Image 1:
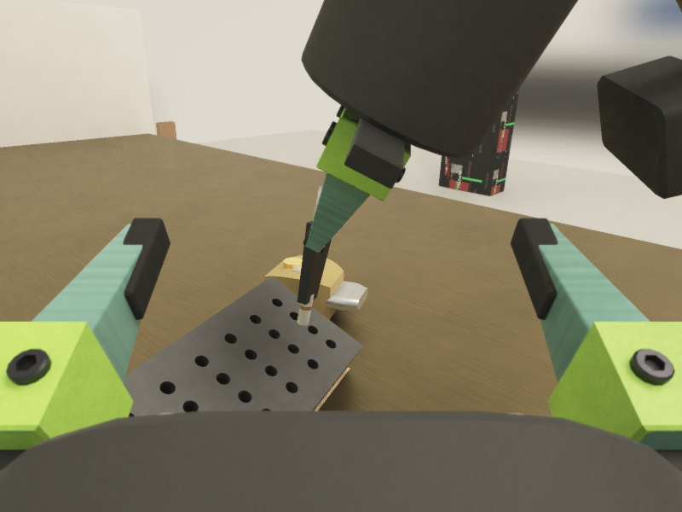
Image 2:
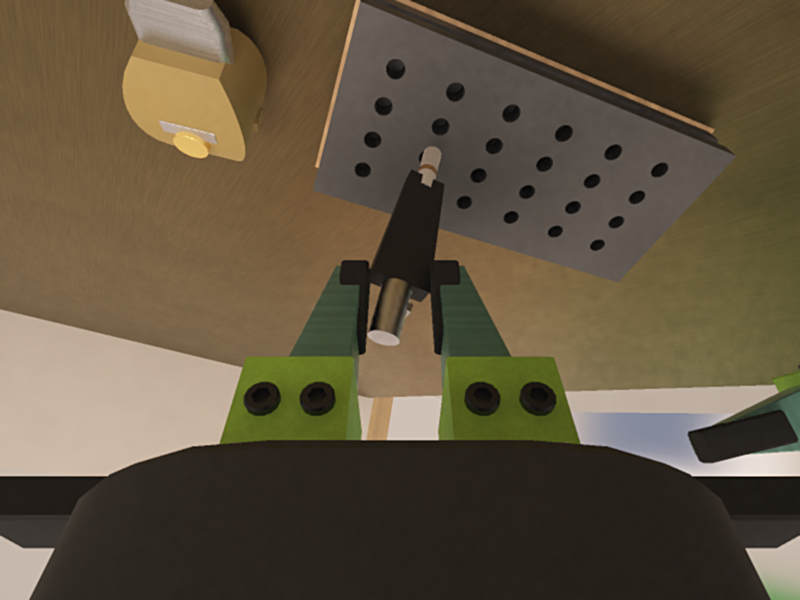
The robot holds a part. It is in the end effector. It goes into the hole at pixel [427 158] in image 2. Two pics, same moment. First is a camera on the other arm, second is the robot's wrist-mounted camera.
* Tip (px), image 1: [302, 323]
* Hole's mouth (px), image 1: [274, 334]
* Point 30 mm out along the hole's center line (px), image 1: [303, 282]
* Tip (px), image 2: [432, 152]
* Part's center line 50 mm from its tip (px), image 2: [389, 314]
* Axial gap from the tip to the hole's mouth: 12 mm
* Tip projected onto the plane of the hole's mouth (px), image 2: [430, 133]
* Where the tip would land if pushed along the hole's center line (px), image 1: [291, 342]
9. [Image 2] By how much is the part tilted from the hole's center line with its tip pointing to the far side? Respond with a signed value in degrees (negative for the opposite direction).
-14
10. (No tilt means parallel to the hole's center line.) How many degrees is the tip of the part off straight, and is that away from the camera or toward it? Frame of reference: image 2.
14°, toward the camera
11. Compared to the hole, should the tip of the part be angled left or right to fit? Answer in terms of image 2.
Left.
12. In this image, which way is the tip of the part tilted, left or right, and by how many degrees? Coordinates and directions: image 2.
Right, 15 degrees
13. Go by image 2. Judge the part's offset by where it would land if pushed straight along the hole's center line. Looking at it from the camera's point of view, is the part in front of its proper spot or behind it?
front
